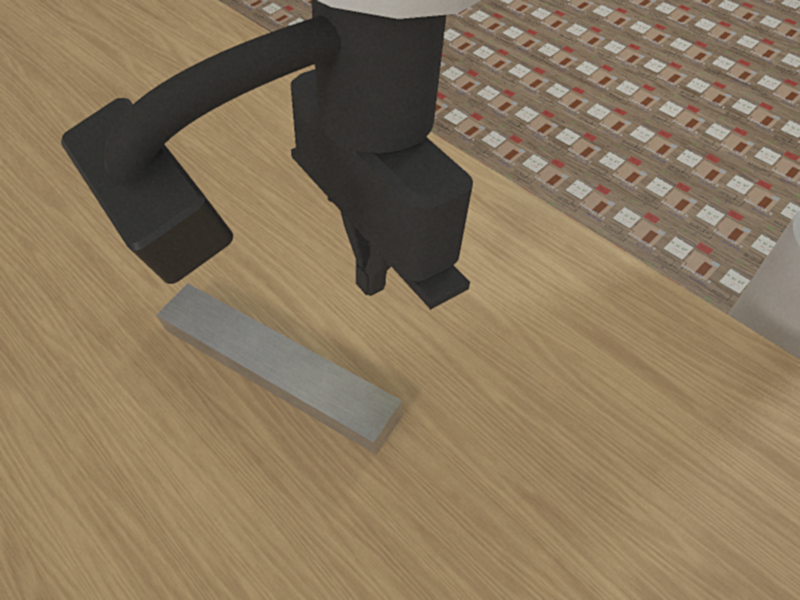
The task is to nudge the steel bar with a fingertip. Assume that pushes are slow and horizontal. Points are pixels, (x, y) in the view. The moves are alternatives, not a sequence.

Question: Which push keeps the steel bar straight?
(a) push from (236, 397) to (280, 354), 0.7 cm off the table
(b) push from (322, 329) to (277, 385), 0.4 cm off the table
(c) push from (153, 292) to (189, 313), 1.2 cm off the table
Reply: (c)
